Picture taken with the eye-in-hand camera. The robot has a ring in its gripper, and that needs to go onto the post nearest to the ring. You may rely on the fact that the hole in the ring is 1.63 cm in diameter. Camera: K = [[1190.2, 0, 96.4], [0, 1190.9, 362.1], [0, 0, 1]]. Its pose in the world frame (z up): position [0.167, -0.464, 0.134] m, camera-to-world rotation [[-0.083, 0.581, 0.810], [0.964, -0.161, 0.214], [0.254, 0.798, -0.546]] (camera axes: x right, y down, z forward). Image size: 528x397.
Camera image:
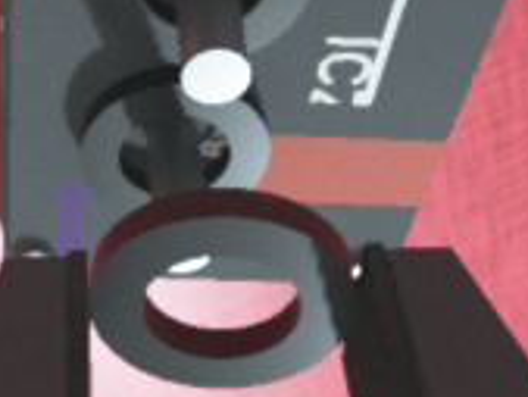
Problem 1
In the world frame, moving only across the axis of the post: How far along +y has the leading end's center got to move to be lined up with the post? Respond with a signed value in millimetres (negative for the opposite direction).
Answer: +1

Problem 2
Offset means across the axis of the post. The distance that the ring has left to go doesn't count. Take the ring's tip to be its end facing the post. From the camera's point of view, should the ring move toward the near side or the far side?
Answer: Toward the near side.

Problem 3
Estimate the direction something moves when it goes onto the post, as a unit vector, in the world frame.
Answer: [0.00, 0.24, -0.97]

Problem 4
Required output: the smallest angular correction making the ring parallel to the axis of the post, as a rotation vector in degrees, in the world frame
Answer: [-5, 1, 0]

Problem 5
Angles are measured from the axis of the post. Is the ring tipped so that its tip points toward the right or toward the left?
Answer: Its tip points toward the right.

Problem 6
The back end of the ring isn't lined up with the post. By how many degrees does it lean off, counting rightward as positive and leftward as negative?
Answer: -5°

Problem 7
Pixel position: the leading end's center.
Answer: [221, 279]

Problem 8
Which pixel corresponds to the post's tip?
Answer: [215, 77]

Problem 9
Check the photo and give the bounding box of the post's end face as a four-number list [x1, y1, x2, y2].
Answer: [182, 50, 249, 102]

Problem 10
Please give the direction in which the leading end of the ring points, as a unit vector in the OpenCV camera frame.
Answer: [0.07, -0.80, 0.60]

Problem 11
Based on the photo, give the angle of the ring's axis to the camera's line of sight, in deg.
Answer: 49°

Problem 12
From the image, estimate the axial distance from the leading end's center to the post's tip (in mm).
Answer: 26 mm

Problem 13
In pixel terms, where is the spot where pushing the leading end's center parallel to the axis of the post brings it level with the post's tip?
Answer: [203, 106]
